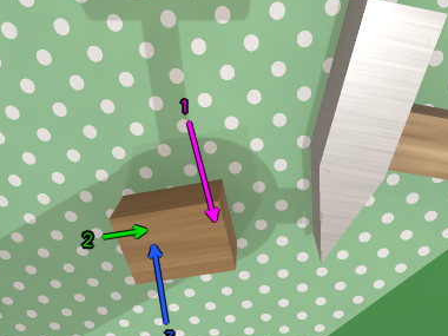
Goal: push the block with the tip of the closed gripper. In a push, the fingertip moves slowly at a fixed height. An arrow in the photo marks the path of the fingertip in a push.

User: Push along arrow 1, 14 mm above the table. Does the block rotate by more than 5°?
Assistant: Yes
